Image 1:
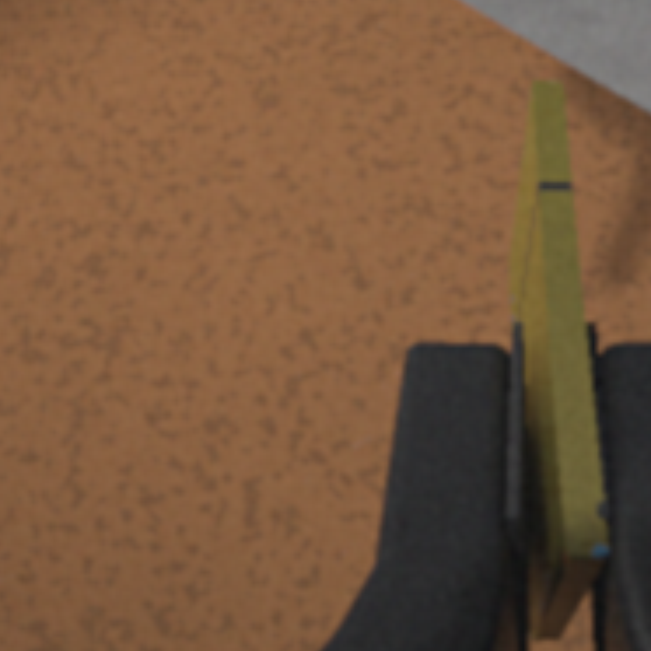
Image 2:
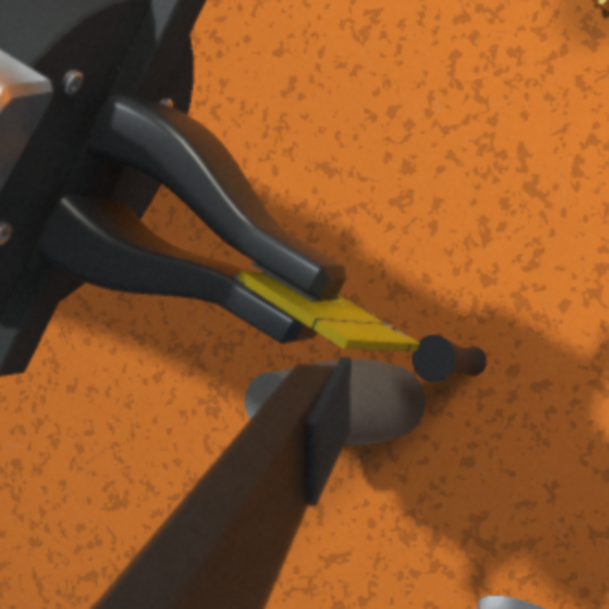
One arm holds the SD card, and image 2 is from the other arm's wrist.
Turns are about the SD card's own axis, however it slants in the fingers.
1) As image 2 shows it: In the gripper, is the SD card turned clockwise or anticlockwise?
anticlockwise
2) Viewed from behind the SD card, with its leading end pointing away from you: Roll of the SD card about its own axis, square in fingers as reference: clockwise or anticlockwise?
clockwise
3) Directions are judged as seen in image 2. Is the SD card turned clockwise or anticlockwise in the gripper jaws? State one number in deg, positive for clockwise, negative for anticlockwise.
-6
